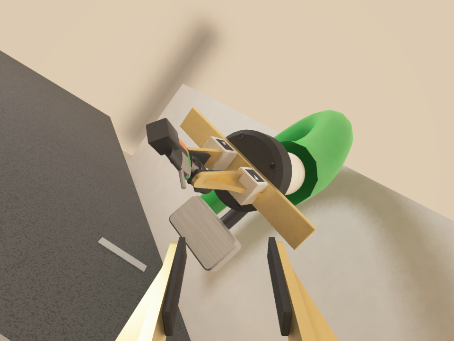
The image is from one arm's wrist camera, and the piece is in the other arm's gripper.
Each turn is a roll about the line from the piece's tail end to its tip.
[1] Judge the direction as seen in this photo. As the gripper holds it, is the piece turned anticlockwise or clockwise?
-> Clockwise

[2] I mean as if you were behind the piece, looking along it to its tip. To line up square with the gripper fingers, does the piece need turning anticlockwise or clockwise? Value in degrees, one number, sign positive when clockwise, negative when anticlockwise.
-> 25
